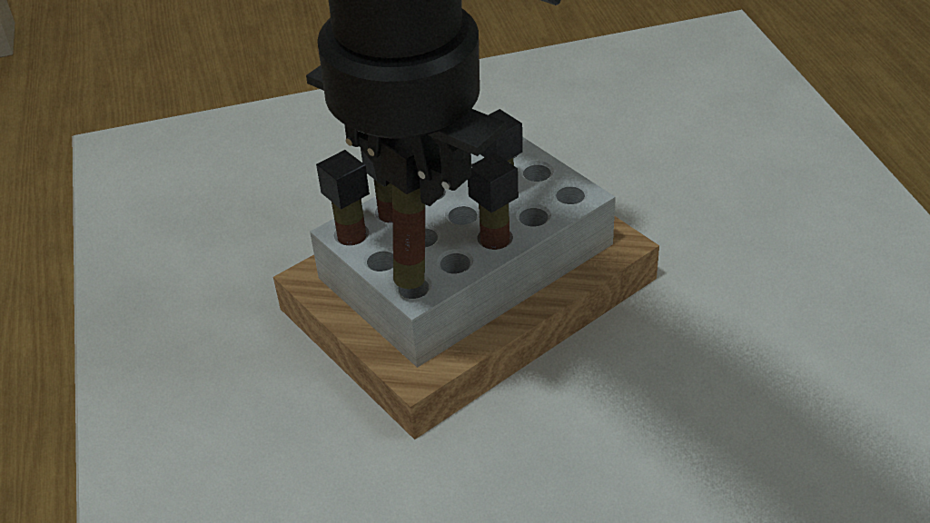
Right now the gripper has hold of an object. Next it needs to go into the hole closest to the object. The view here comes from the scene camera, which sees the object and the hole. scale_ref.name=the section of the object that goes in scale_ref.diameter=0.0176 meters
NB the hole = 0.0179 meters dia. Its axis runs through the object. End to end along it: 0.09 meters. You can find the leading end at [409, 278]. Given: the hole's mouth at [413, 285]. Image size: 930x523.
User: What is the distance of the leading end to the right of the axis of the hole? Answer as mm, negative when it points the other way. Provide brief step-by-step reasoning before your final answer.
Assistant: Leading end at [409, 278], hole at [413, 285]
Gap along the axis ≈ 11.6 mm
Pushed straight in, it lands at [410, 293]
Its miss has a component of 3.6 px left
Scale that way ≈ 1.75 px/mm
Offset = 3.6 / 1.75 = 2.1 mm
Answer: -2.1
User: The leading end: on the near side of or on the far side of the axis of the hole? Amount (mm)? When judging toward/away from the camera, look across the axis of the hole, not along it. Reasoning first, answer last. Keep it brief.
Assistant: Leading end at [409, 278], hole at [413, 285]
Gap along the axis ≈ 11.6 mm
Pushed straight in, it lands at [410, 293]
Its miss has a component of 7.5 px to the near side
Scale that way ≈ 1.2 px/mm
Offset = 7.5 / 1.2 = 6.2 mm
Answer: 6.2 mm to the near side
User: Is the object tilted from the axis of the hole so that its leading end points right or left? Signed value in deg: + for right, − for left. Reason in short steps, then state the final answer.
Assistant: Leading end at [409, 278]
50 mm back along its center line: [409, 207]
If it were straight, that would be at [401, 210]
The difference has a component of 8.2 px right
At about 1.88 px/mm, that's 8.2 / 1.88 = 4.4 mm
Its upper end leans asin(4.4 / 50) = 5° that way, so its leading end points left
Answer: -5
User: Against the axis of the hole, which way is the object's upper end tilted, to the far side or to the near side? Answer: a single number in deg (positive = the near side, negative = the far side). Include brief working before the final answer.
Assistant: If it were straight, the object would be seen about 47° from end-on
It's seen about 50° from end-on
Its upper end leans 50 - 47 = 3° to the far side, so its leading end points to the near side
Answer: -3
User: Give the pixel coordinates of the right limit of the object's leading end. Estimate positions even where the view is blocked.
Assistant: [424, 278]
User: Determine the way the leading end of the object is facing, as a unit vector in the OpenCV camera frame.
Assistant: [-0.03, 0.78, 0.63]
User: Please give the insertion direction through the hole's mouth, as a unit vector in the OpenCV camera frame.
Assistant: [0.05, 0.74, 0.67]
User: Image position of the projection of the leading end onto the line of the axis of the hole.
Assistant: [411, 270]
